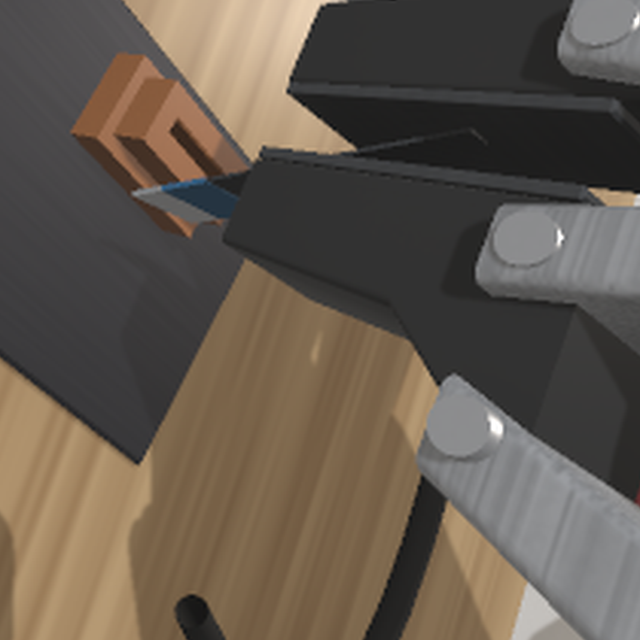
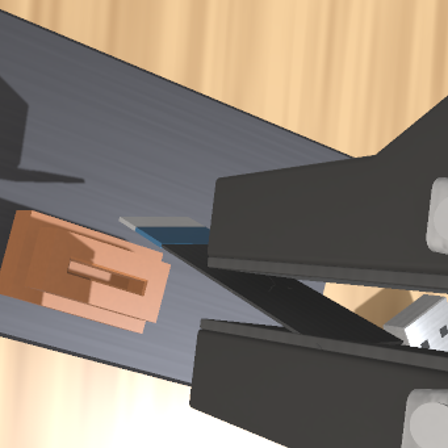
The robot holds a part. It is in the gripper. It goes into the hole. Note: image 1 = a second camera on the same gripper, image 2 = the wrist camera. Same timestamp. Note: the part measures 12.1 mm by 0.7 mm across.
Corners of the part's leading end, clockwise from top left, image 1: [133, 190], [192, 218], [192, 223], [133, 196]
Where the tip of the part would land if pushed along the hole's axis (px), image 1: [150, 204]
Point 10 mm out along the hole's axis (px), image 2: [151, 283]
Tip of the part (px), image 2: [153, 218]
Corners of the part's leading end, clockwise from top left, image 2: [119, 216], [187, 216], [186, 220], [118, 220]
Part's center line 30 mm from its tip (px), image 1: [414, 164]

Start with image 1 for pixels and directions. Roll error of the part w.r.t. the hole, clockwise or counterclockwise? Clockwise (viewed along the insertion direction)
Counterclockwise

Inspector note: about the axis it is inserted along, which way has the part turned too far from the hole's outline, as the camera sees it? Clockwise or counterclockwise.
counterclockwise

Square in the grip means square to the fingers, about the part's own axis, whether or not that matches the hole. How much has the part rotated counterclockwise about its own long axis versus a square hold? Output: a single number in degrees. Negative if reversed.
8

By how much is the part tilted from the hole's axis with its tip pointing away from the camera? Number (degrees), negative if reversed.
-3

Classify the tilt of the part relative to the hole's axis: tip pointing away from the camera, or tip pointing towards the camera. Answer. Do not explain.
Towards
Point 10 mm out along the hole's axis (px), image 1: [267, 167]
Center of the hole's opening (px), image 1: [199, 155]
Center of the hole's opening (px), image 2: [108, 276]
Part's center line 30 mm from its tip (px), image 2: [308, 312]

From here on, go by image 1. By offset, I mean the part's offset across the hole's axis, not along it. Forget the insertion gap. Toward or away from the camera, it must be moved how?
Away from the camera
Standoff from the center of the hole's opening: 2 mm
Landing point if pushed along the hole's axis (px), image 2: [144, 218]
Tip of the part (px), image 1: [163, 207]

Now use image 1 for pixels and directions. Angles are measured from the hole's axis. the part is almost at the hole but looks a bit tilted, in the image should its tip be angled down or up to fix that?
its tip should be angled up.

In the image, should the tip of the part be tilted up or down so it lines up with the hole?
up
